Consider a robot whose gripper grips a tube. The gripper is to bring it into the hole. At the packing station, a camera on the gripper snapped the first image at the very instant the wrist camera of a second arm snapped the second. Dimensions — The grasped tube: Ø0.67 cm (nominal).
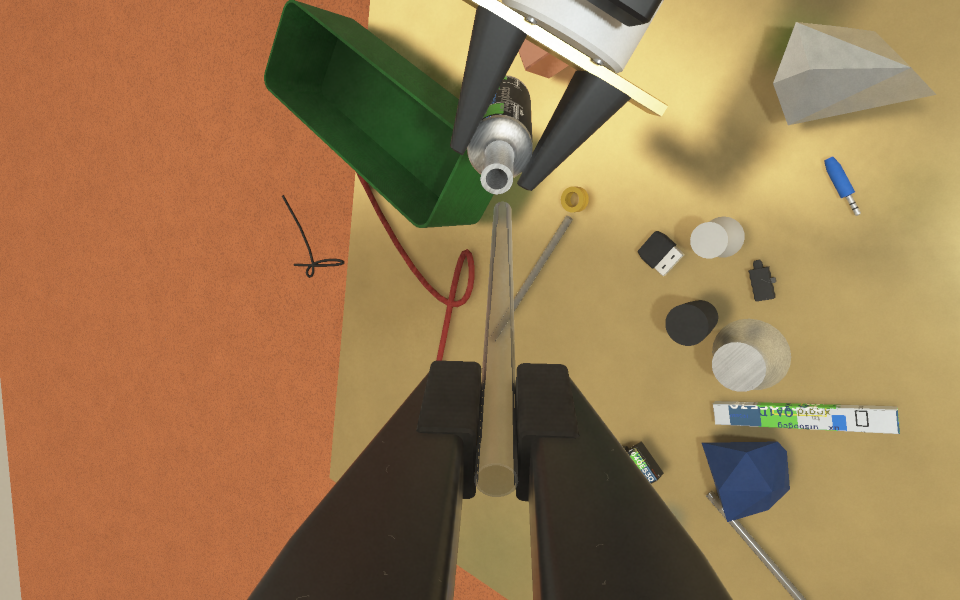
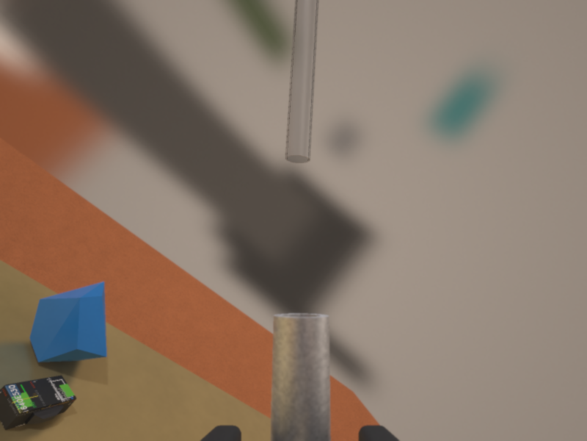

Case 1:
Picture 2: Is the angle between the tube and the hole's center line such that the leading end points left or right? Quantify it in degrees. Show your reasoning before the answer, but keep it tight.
Leading end at (297, 159)
30 mm back along its center line: (303, 54)
If it were straight, that would be at (298, 64)
The difference has a component of 5.0 px right
At about 3.5 px/mm, that's 5.0 / 3.5 = 1.4 mm
Its tail end leans asin(1.4 / 30) = 3° that way, so its leading end points left
=> Left, 3°
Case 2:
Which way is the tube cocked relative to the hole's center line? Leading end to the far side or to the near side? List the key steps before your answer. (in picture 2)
If it were straight, the tube would be seen about 116° from end-on
It's seen about 109° from end-on
Its tail end leans 116 - 109 = 7° to the near side, so its leading end points to the far side
=> Far side
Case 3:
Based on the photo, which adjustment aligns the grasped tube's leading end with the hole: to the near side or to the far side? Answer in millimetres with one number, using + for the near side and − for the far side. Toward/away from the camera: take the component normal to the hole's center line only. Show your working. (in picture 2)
Picture 2: leading end at (297, 159), hole at (301, 315)
Picture 1: leading end at (502, 210), hole at (496, 179)
Let g be the gap along the axis, d the offset away from picture 2's camera, and s the offset to the right in picture 2
s ≈ -1.4 mm
In picture 2 it looks 40.2 mm out along the axis: 1.0 g + 0.07 d = 40.2
In picture 1 it looks 11.1 mm out along the axis: 0.37 g + 0.85 d - 0.37 s = 11.1
Solving: g = 40.6 mm, d = -5.2 mm
=> -5.2
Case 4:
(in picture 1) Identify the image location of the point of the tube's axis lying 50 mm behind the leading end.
(501, 259)
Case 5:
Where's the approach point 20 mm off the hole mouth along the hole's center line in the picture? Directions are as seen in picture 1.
(494, 197)
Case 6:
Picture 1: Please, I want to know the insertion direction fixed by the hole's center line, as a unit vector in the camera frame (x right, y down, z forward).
[0.06, -0.55, 0.83]
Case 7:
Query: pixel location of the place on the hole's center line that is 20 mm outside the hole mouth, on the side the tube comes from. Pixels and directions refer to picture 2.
(301, 238)
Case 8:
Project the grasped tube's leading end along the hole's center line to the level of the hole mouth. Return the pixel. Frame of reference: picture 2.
(295, 317)
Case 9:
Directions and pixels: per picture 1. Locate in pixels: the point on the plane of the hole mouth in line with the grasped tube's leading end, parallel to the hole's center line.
(505, 170)
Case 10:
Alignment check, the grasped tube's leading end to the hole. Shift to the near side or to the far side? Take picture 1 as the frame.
Far side
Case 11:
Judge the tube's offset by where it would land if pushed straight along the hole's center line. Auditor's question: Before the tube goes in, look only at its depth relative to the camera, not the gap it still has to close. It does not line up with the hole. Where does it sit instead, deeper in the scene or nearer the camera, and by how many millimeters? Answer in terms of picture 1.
Nearer the camera, 4.1 mm
